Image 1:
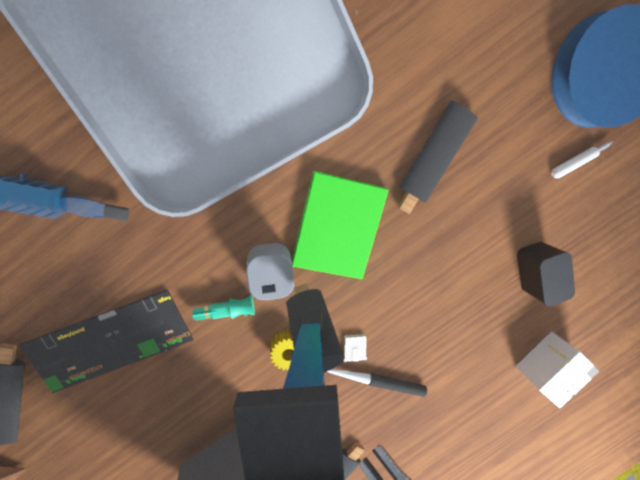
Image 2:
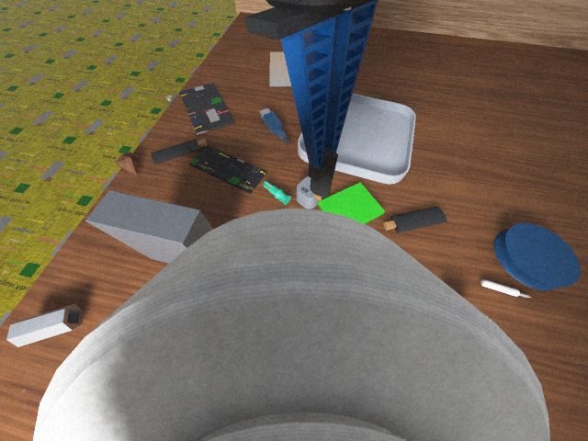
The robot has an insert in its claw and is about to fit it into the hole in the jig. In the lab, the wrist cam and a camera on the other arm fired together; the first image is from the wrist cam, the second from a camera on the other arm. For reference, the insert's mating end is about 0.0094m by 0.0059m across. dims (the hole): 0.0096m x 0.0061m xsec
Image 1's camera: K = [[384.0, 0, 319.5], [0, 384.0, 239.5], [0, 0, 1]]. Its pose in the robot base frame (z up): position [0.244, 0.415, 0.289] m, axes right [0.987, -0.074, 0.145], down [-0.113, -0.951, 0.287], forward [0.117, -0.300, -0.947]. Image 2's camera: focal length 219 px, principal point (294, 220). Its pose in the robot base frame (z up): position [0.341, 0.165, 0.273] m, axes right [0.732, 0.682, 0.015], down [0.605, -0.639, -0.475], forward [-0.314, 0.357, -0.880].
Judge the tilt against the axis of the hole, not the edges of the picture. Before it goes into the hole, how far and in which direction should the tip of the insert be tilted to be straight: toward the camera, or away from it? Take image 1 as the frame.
4° away from the camera
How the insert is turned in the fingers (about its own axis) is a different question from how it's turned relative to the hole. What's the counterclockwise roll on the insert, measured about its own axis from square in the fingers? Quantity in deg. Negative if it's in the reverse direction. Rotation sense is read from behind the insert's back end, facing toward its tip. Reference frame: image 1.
14
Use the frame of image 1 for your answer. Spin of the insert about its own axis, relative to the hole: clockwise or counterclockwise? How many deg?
14° counterclockwise
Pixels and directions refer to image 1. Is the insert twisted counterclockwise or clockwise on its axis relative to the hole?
counterclockwise
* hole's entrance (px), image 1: (268, 288)
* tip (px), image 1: (301, 288)
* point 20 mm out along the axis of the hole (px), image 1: (269, 301)
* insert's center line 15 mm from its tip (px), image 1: (304, 299)
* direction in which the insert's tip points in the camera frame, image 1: [-0.16, -0.35, 0.92]
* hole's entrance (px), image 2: (305, 189)
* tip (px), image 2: (318, 197)
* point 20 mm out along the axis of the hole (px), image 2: (306, 179)
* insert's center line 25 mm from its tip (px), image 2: (320, 186)
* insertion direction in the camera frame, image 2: [-0.02, 0.47, 0.88]
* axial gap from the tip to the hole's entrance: 4.6 mm
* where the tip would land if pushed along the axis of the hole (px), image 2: (317, 199)
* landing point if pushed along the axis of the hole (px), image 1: (300, 286)
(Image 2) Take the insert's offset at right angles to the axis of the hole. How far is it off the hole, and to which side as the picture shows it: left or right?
18.3 mm to the right
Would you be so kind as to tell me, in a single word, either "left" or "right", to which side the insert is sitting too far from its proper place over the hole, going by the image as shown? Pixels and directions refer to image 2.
right
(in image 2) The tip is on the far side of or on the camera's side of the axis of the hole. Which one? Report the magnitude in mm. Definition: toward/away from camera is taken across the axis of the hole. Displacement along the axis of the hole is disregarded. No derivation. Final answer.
13.5 mm to the camera's side
